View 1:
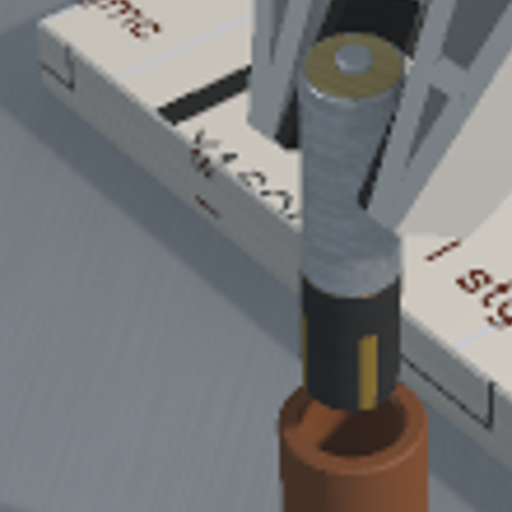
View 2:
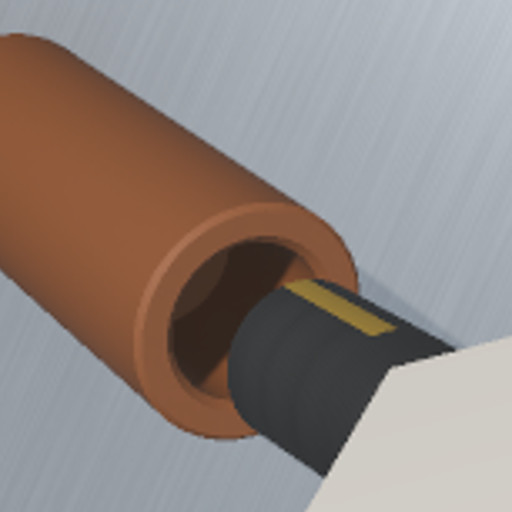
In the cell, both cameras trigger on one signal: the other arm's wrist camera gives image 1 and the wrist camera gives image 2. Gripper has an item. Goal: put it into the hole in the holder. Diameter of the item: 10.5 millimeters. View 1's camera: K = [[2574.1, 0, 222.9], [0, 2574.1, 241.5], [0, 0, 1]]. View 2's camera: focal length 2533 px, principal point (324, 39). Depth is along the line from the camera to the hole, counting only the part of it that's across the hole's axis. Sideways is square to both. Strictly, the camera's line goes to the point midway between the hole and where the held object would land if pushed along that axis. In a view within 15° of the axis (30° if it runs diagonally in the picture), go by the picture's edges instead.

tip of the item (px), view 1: (350, 377)
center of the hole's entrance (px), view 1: (352, 419)
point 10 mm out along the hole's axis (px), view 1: (350, 351)
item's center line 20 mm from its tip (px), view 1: (351, 244)
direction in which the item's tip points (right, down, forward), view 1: [0.03, 0.72, 0.70]
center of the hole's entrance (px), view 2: (252, 324)
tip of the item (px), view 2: (299, 358)
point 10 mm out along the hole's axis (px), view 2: (326, 382)
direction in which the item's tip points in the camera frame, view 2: [-0.48, -0.18, 0.86]
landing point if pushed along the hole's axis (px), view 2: (254, 323)
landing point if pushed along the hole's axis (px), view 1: (351, 419)
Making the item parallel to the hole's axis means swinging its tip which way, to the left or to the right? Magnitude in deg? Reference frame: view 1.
1° right
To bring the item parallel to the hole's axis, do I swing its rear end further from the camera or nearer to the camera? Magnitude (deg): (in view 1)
4° further
